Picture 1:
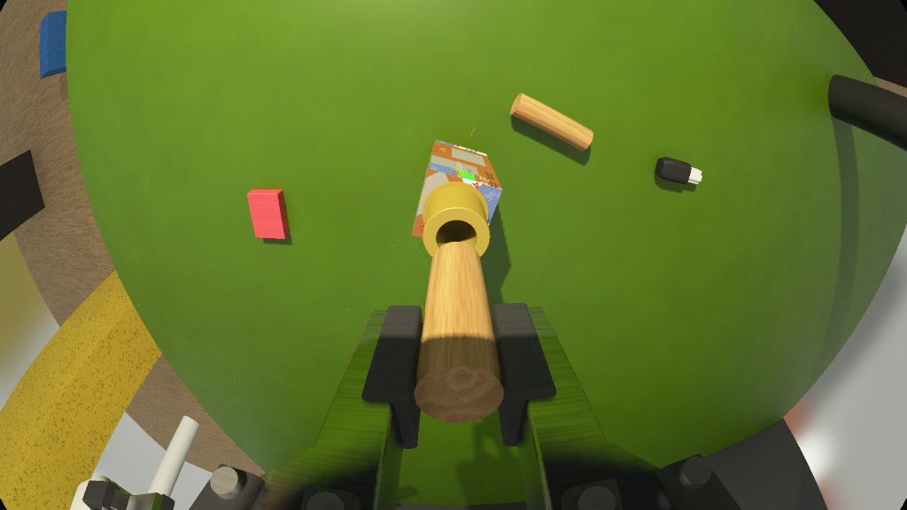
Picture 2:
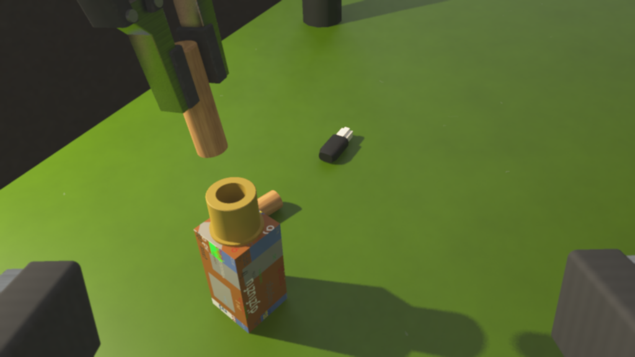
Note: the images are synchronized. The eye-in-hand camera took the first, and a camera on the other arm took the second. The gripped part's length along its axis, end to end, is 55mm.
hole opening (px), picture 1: (456, 238)
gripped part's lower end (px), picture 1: (456, 264)
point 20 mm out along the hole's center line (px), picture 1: (457, 265)
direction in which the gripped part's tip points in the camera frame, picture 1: [0.00, -0.40, 0.91]
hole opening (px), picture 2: (231, 192)
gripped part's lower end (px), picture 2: (212, 148)
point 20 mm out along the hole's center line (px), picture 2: (226, 164)
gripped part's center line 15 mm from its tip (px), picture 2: (204, 124)
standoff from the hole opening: 29.0 mm
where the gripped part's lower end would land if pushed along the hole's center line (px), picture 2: (220, 190)
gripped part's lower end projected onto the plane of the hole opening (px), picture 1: (454, 225)
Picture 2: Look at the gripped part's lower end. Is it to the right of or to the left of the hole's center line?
left
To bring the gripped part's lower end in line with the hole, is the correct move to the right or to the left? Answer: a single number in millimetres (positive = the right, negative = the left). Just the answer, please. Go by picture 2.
5.2
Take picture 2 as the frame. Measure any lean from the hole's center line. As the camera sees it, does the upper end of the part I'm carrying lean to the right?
No
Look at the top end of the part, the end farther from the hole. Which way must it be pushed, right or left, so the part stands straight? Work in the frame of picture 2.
Right
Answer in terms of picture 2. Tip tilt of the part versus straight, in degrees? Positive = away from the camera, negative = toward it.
-4°
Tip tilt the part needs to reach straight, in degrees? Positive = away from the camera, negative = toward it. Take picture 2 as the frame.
+4°
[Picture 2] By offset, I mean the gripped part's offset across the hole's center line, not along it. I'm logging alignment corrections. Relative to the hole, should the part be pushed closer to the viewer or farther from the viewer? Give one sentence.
It should be pushed closer to the viewer.
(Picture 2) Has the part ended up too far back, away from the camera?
Yes
